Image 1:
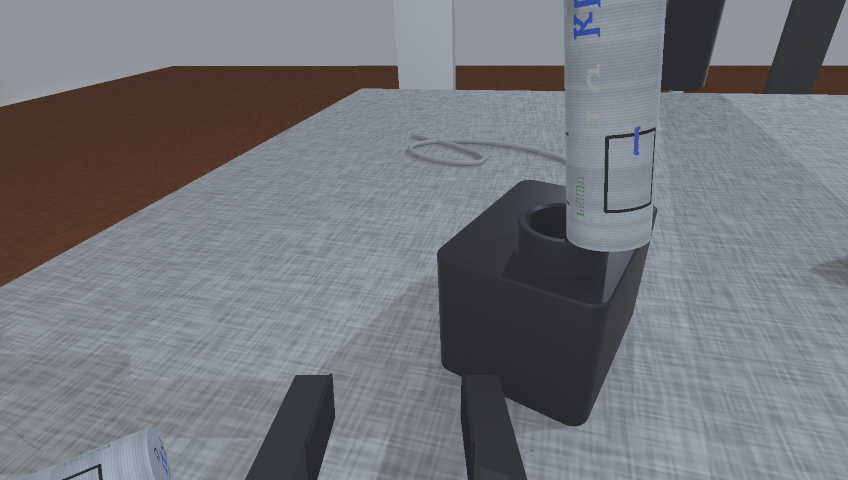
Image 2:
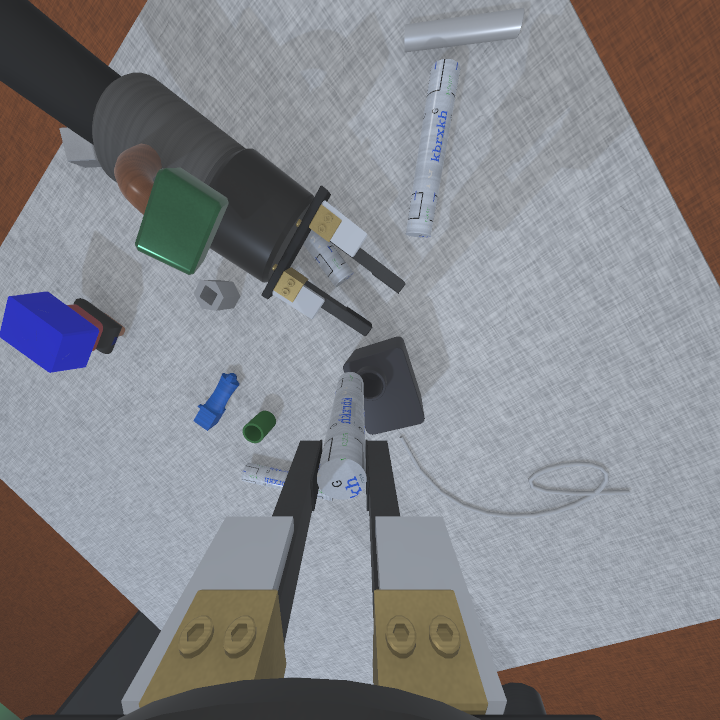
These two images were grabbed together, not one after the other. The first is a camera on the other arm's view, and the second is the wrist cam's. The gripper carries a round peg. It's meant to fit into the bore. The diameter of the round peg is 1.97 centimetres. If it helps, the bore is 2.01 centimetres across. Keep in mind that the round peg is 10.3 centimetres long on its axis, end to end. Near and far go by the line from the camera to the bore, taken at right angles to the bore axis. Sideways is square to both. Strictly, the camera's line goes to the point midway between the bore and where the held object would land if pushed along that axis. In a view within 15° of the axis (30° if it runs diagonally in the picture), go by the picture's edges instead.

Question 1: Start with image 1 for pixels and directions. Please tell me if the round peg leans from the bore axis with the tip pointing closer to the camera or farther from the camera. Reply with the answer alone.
closer
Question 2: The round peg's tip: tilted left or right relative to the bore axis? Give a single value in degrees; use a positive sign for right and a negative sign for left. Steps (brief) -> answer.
Tip at (607, 235)
50 mm back along its center line: (612, 16)
If it were straight, that would be at (647, 14)
The difference has a component of 33.8 px left
At about 5.32 px/mm, that's 33.8 / 5.32 = 6.4 mm
Its tail end leans asin(6.4 / 50) = 7° that way, so its tip points right
So: 7
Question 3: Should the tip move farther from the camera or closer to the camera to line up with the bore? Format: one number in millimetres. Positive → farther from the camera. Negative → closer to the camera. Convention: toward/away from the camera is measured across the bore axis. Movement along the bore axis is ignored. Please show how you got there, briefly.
Image 1: tip at (607, 235), bore at (564, 220)
Image 2: tip at (350, 384), bore at (369, 385)
Let g be the gap along the axis, d the offset away from image 1's camera, and s the offset to the right in image 1
s ≈ 11.2 mm
In image 1 it looks -2.7 mm out along the axis: 0.89 g + 0.45 d - 0.02 s = -2.7
In image 2 it looks -13.8 mm across the axis (right is positive): 0.76 d - 0.65 s = -13.8
Solving: g = 1.6 mm, d = -8.6 mm
So: 8.6
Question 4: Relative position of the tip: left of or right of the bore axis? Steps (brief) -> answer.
Tip at (607, 235), bore at (564, 220)
Gap along the axis ≈ 1.7 mm
Pushed straight in, it lands at (606, 240)
Its miss has a component of 44.5 px right
Scale that way ≈ 3.98 px/mm
Offset = 44.5 / 3.98 = 11.2 mm
So: right
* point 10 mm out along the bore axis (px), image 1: (568, 186)
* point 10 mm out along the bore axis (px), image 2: (367, 390)
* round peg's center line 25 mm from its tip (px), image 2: (349, 397)
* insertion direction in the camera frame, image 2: [0.15, -0.27, 0.95]
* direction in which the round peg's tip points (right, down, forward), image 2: [0.00, -0.28, 0.96]
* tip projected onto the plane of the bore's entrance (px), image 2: (350, 383)
